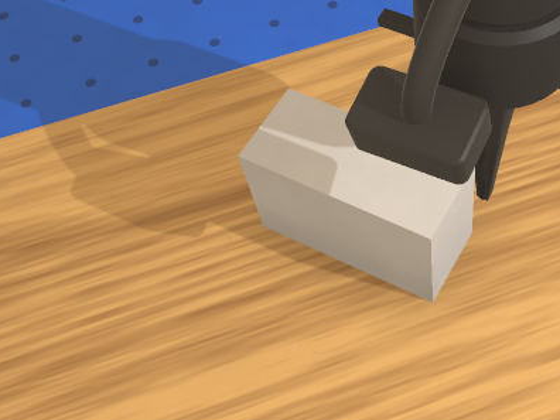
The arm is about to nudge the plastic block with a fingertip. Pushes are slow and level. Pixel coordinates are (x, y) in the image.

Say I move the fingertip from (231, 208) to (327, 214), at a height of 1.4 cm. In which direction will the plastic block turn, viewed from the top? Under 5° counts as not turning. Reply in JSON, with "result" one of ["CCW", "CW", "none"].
{"result": "none"}
